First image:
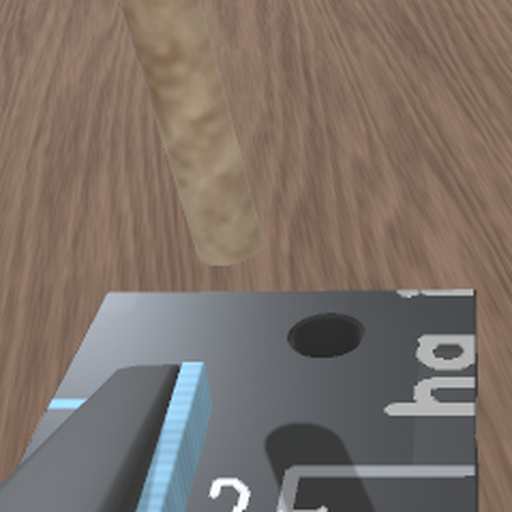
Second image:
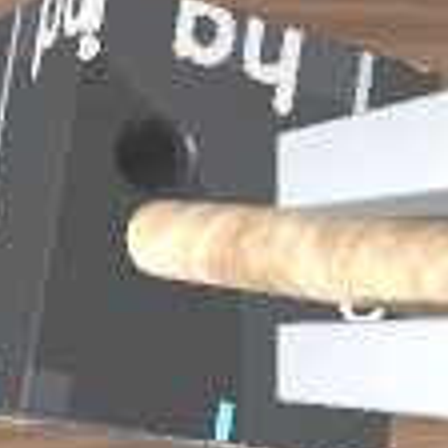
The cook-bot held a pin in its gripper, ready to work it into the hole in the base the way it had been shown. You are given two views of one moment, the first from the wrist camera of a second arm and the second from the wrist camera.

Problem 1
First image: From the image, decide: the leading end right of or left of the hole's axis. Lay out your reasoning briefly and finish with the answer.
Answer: Leading end at (230, 247), hole at (326, 335)
Gap along the axis ≈ 12.1 mm
Pushed straight in, it lands at (242, 325)
Its miss has a component of 81.8 px left
Scale that way ≈ 7.57 px/mm
Offset = 81.8 / 7.57 = 10.8 mm
Answer: Left
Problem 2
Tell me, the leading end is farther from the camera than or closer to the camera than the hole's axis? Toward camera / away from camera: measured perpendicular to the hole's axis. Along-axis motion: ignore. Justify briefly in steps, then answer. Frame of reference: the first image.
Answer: The first image: leading end at (230, 247), hole at (326, 335)
The second image: leading end at (162, 238), hole at (155, 154)
Let g be the gap along the axis, d the offset away from the first image's camera, and s the offset to the right in the first image
s ≈ -10.8 mm
In the first image it looks 12.4 mm out along the axis: 0.82 g + 0.57 d + 0.03 s = 12.4
In the second image it looks -1.8 mm out along the axis: 0.41 g - 0.88 d + 0.24 s = -1.8
Solving: g = 12.2 mm, d = 4.8 mm
Answer: Farther
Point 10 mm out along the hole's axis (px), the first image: (319, 270)
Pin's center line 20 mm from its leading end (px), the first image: (189, 104)
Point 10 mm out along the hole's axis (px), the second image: (190, 144)
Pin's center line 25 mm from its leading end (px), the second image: (263, 249)
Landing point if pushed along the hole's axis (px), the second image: (121, 245)
